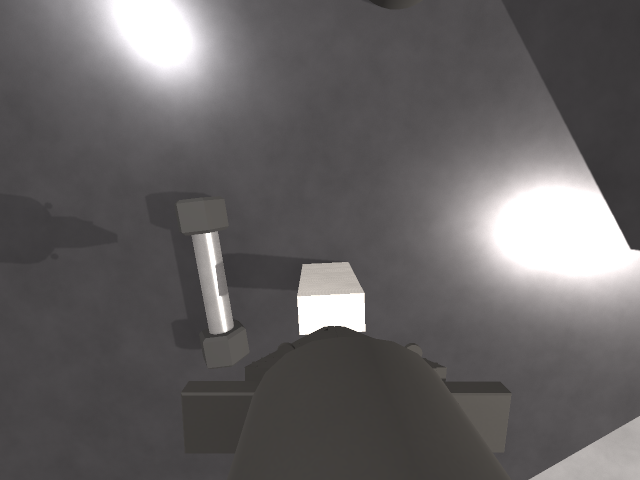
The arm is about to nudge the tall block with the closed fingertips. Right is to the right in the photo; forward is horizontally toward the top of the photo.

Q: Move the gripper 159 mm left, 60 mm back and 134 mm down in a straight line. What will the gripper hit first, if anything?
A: Nothing
